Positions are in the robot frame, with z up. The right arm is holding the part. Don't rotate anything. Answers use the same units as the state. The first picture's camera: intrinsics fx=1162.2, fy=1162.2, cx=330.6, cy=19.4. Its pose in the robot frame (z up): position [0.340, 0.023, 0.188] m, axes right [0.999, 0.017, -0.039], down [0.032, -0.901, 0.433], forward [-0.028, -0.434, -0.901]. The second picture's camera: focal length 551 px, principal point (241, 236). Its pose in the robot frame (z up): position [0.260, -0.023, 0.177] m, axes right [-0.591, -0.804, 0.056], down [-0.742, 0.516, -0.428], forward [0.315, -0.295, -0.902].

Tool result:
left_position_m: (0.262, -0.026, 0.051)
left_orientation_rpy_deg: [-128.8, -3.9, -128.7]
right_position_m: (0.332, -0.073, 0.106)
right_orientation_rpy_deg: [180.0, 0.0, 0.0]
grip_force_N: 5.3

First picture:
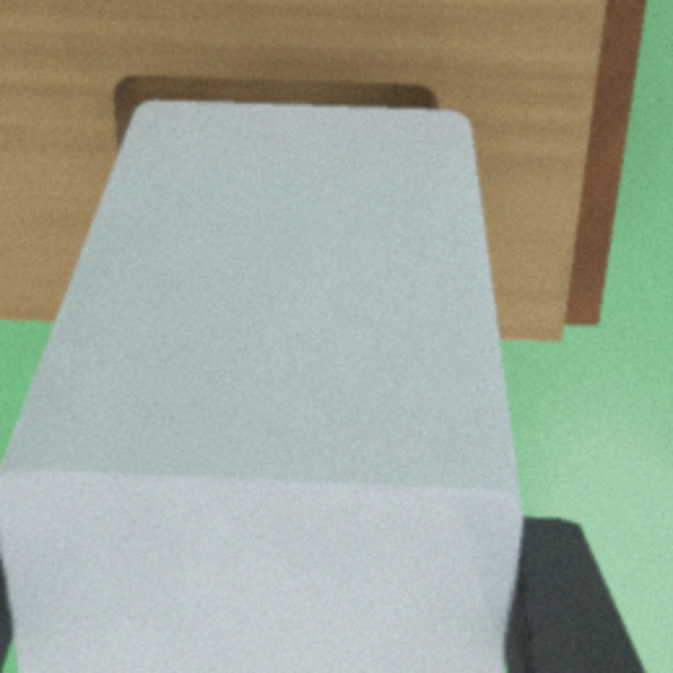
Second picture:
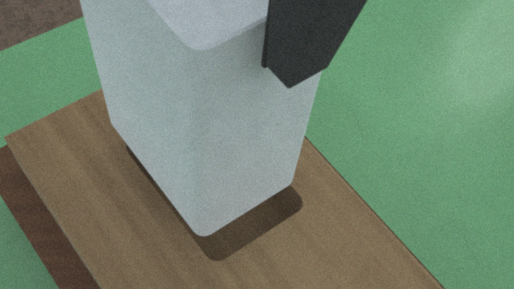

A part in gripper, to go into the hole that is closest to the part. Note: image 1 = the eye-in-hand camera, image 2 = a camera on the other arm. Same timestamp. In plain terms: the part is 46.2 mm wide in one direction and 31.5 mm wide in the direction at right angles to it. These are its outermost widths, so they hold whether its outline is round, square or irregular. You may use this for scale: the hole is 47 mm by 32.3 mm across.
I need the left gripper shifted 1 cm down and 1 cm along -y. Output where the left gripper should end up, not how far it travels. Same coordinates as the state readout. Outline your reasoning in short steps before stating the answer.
Now at (0.262, -0.026, 0.051)
Move by (0.000, -0.010, -0.010)
x: 0.262 + 0.000 = 0.262
y: -0.026 - 0.010 = -0.036
z: 0.051 - 0.010 = 0.041
So: (0.262, -0.036, 0.041)
